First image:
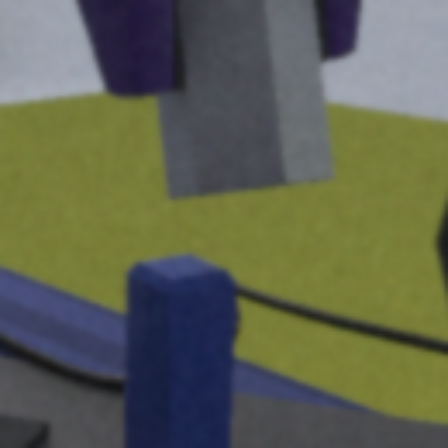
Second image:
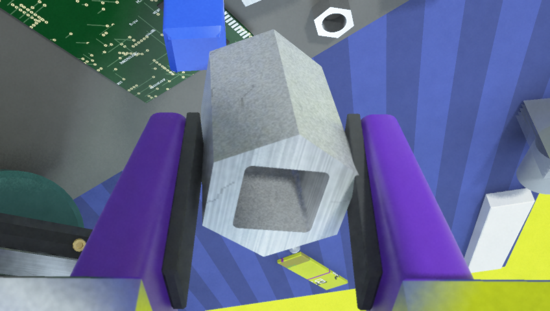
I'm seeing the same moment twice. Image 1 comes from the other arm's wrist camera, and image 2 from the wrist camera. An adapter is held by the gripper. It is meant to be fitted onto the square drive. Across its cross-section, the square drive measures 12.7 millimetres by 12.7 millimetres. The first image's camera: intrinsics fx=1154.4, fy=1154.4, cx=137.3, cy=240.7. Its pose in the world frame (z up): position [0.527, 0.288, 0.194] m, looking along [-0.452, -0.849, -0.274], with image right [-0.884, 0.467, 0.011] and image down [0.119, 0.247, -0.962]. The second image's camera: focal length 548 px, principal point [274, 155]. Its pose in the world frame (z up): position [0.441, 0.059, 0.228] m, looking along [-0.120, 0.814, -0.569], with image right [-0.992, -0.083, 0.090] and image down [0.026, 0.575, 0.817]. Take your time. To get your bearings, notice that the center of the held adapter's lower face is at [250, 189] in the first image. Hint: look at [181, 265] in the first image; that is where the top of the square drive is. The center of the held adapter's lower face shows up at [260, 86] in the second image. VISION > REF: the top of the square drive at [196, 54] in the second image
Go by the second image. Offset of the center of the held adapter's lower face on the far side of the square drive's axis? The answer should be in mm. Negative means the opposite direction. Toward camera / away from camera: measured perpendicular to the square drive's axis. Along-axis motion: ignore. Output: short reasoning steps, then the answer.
The second image: leading end at [260, 86], square drive at [196, 54]
The first image: leading end at [250, 189], square drive at [181, 265]
Let g be the gap along the axis, d the offset away from the second image's camera, and s the offset to the right in the second image
s ≈ 12.9 mm
In the second image it looks 6.2 mm out along the axis: 0.7 g + 0.71 d - 0.05 s = 6.2
In the first image it looks 12.1 mm out along the axis: 0.96 g - 0.25 d + 0.16 s = 12.1
Solving: g = 10.3 mm, d = -0.5 mm
Answer: -0.5
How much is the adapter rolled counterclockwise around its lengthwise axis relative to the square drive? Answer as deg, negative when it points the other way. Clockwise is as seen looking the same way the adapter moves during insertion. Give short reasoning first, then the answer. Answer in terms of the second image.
Across its leading end, its midline runs from [205, 79] to [313, 93]
Matched to the square drive, that would run from [204, 90] to [315, 82]
So it's rolled about 13° clockwise
Answer: -13
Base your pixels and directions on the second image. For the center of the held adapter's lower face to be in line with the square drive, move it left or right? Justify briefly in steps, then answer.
Leading end at [260, 86], square drive at [196, 54]
Gap along the axis ≈ 10.3 mm
Pushed straight on, it lands at [256, 50]
Its miss has a component of 60.5 px right
Scale that way ≈ 4.69 px/mm
Offset = 60.5 / 4.69 = 12.9 mm
Answer: Left
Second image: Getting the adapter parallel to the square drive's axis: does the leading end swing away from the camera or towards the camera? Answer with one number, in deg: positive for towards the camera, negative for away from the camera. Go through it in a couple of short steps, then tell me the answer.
If it were straight, the adapter would be seen about 48° from end-on
It's seen about 32° from end-on
Its back end leans 48 - 32 = 16° towards the camera, so its leading end points away from the camera
Answer: 16
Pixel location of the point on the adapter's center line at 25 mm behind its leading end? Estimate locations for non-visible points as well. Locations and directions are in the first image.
[231, 29]
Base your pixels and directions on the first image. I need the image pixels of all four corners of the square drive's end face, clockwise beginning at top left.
[133, 262], [190, 252], [229, 269], [171, 280]
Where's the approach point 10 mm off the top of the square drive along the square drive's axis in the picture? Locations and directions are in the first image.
[182, 202]
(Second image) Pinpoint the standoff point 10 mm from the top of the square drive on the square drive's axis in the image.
[196, 90]
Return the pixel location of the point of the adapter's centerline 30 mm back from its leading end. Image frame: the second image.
[277, 184]
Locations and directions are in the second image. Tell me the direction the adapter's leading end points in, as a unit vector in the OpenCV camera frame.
[-0.11, -0.62, 0.77]
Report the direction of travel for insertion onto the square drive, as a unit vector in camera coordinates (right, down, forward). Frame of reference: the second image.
[-0.09, -0.82, 0.57]
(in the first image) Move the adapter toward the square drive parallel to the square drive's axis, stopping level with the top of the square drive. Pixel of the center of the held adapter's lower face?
[247, 253]
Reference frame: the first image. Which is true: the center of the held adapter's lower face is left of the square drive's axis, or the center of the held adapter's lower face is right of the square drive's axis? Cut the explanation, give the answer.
Right
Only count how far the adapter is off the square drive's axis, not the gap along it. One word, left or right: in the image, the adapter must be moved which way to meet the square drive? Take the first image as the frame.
left
